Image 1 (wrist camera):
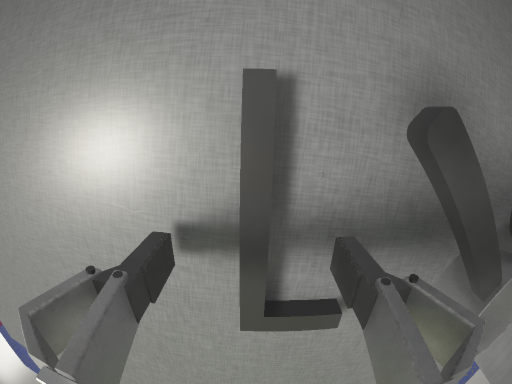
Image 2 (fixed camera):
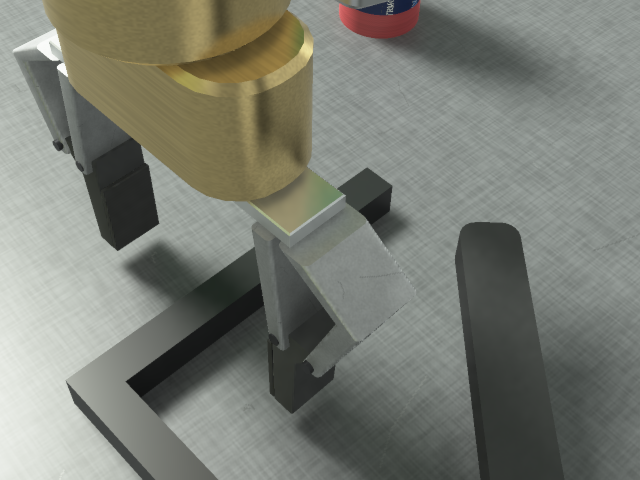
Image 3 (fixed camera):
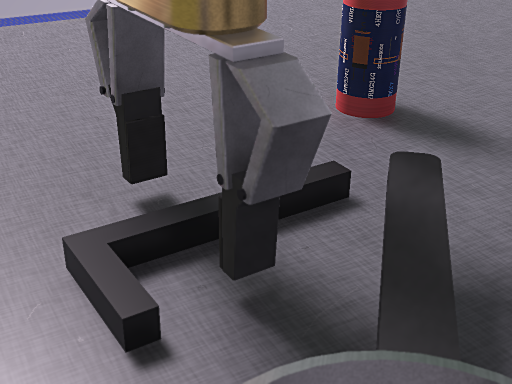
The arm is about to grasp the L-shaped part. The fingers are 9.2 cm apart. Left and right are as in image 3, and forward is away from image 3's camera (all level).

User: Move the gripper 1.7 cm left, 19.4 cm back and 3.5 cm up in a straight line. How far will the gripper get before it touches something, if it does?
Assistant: About 12.1 cm
